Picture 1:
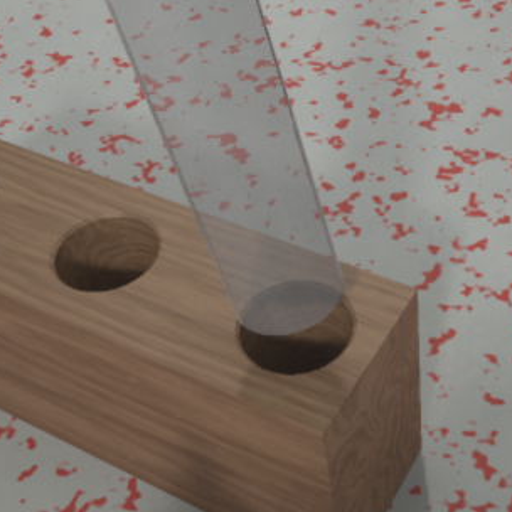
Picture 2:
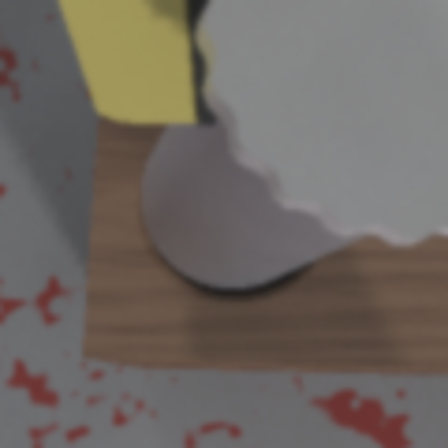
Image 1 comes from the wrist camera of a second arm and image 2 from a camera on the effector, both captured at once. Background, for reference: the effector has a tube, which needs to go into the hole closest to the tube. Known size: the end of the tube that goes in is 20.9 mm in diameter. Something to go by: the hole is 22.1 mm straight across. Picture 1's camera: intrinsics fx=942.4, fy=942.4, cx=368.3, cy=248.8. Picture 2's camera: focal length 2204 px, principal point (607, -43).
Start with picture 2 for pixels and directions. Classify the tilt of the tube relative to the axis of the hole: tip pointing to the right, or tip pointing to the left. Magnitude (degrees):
9.8° left
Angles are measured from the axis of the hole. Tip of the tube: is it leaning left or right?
Left.
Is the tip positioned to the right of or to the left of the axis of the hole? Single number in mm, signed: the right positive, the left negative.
0
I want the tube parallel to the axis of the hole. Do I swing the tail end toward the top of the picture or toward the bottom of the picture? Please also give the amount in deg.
0.5° up
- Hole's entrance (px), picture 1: (295, 325)
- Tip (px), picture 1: (290, 297)
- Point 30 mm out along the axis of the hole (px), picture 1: (276, 212)
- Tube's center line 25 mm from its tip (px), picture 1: (252, 192)
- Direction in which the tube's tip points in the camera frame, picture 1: [0.20, 0.74, 0.64]
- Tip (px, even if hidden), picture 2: (233, 196)
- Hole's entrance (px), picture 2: (238, 202)
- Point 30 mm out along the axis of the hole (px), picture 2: (215, 175)
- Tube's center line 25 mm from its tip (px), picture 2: (256, 175)
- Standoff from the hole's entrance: 8 mm
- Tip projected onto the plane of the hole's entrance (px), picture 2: (239, 202)
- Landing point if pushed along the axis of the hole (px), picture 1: (295, 325)
